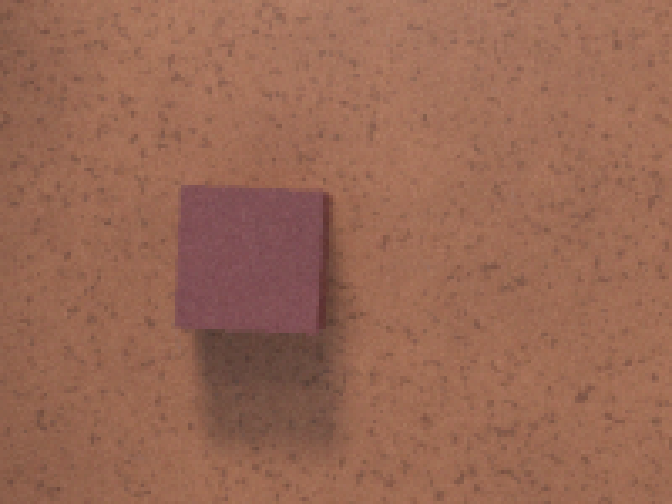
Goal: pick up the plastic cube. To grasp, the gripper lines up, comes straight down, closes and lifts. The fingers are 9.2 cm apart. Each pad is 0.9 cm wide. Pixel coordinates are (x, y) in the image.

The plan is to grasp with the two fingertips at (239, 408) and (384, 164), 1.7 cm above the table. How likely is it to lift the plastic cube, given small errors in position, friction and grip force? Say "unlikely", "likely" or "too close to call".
unlikely
